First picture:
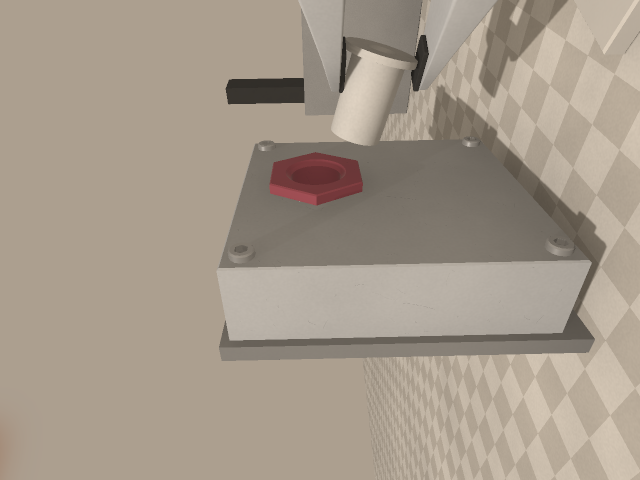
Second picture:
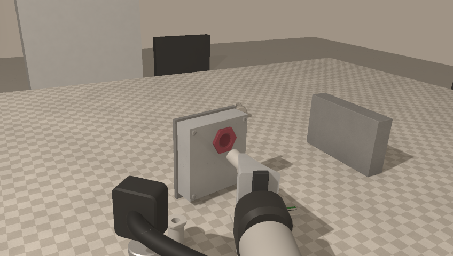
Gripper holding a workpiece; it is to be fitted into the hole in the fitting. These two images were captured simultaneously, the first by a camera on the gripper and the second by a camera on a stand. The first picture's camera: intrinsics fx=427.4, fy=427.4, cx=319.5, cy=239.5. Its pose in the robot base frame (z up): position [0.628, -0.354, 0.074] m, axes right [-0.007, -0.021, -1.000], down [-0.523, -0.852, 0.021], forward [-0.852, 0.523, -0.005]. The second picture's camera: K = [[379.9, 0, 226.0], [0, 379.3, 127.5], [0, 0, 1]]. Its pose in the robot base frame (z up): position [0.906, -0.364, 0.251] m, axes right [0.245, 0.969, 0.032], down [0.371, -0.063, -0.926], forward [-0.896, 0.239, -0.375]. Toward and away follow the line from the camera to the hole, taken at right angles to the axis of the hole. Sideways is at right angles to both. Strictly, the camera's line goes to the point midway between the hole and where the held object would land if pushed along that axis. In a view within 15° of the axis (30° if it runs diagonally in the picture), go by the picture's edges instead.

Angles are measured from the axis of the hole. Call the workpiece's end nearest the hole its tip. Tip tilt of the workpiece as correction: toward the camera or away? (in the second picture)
As correction, the tip should be tilted 8.5° away from the camera.

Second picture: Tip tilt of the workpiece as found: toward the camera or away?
As found, the tip is tilted 8.5° toward the camera.

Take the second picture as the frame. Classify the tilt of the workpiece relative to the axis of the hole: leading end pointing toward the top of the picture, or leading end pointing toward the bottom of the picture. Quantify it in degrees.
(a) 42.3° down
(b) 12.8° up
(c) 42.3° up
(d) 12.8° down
b

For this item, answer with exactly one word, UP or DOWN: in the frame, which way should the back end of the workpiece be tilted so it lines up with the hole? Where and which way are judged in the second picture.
UP

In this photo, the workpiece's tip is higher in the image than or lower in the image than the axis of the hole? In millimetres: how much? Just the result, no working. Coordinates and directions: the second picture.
10 mm lower

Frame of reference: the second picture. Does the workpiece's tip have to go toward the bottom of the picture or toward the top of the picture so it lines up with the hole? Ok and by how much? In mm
10 mm up

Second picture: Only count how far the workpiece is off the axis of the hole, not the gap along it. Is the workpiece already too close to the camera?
No
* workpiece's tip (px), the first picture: (355, 134)
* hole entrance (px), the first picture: (315, 171)
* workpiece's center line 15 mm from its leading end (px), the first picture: (370, 86)
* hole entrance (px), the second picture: (225, 140)
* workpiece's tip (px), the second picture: (232, 154)
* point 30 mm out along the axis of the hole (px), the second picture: (243, 149)
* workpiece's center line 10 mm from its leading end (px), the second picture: (237, 159)
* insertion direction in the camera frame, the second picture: [-0.63, -0.31, 0.71]
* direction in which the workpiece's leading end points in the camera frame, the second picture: [-0.59, -0.55, 0.60]
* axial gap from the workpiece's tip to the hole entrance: 12 mm
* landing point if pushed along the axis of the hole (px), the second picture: (225, 150)
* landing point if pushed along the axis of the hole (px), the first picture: (353, 170)
